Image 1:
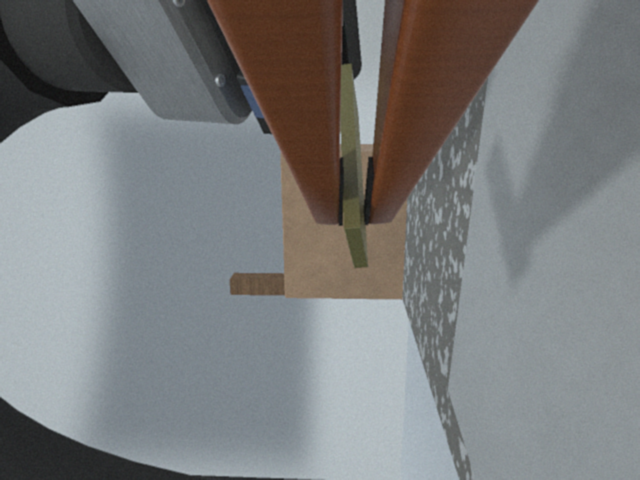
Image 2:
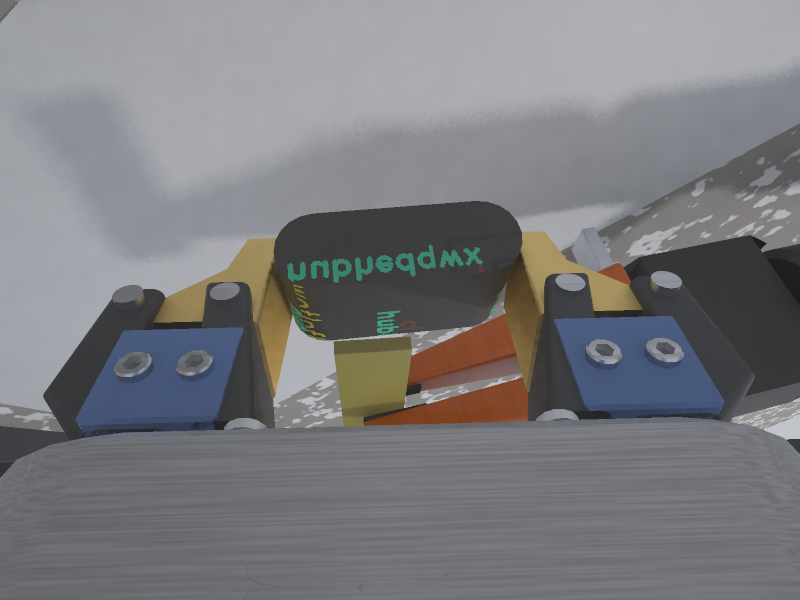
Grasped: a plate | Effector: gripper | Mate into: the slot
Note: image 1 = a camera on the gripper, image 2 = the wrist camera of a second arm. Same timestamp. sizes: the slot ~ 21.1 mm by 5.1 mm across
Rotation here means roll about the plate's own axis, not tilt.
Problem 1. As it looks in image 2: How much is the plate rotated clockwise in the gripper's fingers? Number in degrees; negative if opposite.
9
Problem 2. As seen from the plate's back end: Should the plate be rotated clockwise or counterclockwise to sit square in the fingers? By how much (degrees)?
Clockwise, 9 degrees
